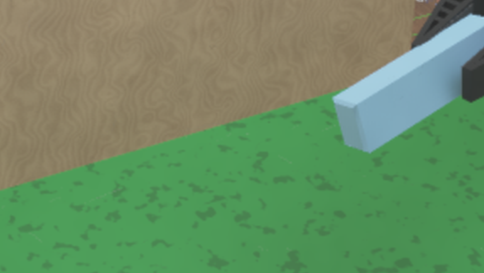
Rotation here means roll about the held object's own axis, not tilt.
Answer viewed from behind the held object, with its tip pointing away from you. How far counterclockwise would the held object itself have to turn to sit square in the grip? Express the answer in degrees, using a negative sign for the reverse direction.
17
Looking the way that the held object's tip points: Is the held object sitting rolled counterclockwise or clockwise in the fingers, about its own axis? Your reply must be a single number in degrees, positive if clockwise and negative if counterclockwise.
17
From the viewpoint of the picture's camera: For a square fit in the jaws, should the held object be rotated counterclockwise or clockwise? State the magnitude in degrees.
clockwise, 17°
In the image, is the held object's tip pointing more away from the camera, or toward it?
toward
